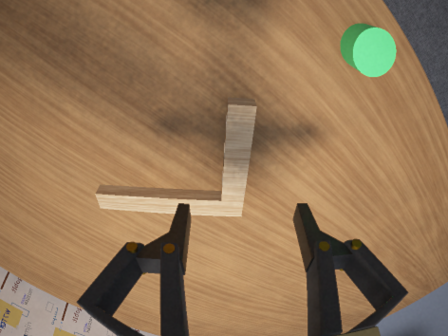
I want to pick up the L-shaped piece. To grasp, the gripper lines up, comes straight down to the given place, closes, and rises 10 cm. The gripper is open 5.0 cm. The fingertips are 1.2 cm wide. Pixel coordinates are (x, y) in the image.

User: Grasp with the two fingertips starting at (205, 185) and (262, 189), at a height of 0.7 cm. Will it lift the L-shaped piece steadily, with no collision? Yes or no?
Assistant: Yes
